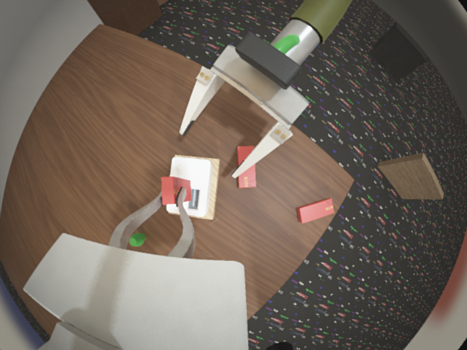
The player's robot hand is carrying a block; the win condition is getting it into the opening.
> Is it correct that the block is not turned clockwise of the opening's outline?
Yes

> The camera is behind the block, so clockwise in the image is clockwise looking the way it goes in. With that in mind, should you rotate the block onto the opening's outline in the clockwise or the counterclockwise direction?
Rotate it in the clockwise direction.

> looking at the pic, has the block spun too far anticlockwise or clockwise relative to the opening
anticlockwise

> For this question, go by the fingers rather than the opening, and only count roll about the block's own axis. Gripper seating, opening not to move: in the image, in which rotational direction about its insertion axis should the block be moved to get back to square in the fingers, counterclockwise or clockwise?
Clockwise

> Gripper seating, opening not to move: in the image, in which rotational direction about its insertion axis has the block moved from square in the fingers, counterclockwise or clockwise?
Counterclockwise

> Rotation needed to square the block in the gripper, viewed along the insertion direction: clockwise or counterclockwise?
Clockwise

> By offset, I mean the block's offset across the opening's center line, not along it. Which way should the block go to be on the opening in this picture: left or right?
right

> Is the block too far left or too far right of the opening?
left

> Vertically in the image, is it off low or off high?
High

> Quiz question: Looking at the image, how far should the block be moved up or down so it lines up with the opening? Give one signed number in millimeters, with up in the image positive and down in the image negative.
-11 mm

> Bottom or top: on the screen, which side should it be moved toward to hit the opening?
bottom

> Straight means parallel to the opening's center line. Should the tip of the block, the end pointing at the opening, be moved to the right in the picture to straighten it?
No

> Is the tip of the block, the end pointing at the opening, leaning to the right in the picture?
Yes
